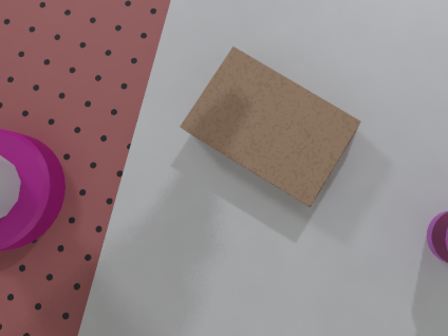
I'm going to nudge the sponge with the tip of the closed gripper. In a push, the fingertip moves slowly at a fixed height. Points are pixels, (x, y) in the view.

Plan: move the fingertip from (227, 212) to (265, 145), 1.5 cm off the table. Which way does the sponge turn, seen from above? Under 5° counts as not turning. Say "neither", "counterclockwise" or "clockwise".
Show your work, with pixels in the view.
In the view, it goes mostly up.
The center of mass is at (272, 128).
The push's line passes through the center of mass.
Pushing up, through the center of mass, slides it with almost no turn.
Answer: neither
